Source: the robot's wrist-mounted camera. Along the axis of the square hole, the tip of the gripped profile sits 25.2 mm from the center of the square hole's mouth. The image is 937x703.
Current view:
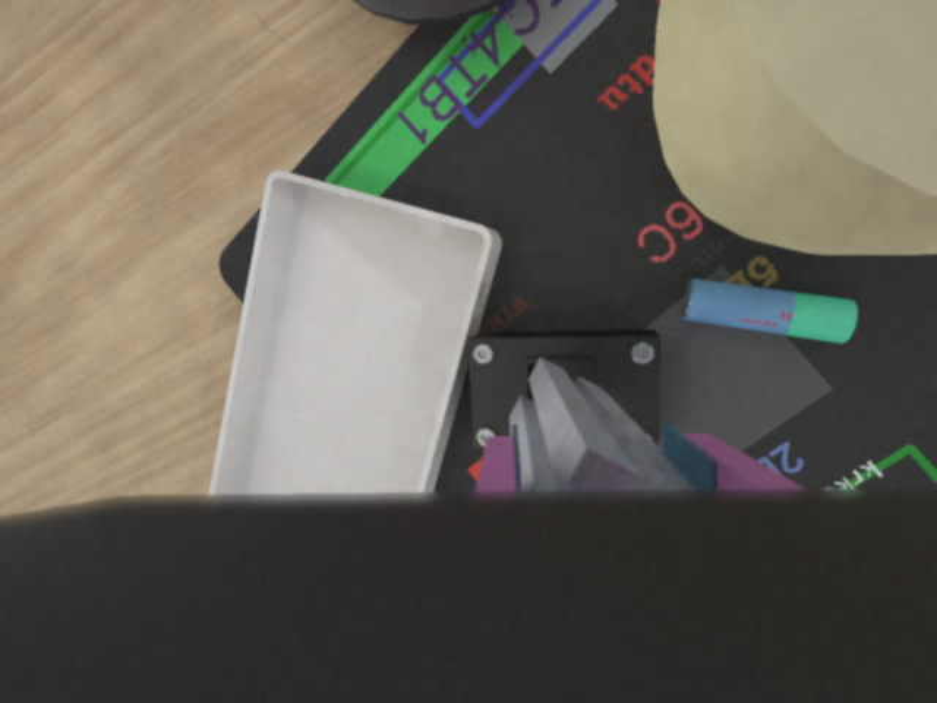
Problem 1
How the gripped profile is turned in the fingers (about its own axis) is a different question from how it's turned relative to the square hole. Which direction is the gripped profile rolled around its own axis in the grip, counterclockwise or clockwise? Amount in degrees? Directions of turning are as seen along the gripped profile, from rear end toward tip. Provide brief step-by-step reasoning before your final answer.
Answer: Across its tip, its midline runs from (539, 431) to (570, 372)
Square in the fingers, that would run from (555, 435) to (554, 368)
So it's rolled about 28° clockwise
Answer: clockwise, 28 degrees

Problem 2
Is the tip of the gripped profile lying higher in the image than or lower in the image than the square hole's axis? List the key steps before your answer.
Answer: Tip at (554, 402), square hole at (558, 393)
Gap along the axis ≈ 25.2 mm
Pushed straight in, it lands at (561, 385)
Its miss has a component of 8.8 px up in the image
Scale that way ≈ 2.87 px/mm
Offset = 8.8 / 2.87 = 3.1 mm
Answer: higher

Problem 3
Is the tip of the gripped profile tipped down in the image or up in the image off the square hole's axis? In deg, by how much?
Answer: down, 2 degrees

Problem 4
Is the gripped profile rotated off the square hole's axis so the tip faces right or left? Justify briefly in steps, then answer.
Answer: Tip at (554, 402)
50 mm back along its center line: (577, 452)
If it were straight, that would be at (533, 457)
The difference has a component of 43.4 px right
At about 4.89 px/mm, that's 43.4 / 4.89 = 8.9 mm
Its rear end leans asin(8.9 / 50) = 10° that way, so its tip points left
Answer: left

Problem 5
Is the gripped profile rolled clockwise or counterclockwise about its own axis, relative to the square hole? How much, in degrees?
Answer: clockwise, 28 degrees

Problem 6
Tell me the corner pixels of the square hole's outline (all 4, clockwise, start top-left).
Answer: (527, 364), (588, 364), (589, 423), (528, 422)

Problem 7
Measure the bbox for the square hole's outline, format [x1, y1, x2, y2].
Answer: [527, 364, 589, 423]

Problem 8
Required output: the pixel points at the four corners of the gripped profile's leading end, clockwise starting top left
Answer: (540, 357), (601, 387), (569, 446), (509, 416)

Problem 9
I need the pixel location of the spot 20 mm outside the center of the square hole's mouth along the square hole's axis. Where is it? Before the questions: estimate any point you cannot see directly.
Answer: (552, 407)

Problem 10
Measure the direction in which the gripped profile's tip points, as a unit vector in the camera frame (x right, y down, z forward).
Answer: [0.07, -0.11, 0.99]

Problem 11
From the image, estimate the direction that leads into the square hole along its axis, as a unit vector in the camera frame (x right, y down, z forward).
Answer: [0.24, -0.14, 0.96]

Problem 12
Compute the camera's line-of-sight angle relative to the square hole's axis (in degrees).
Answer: 13 degrees
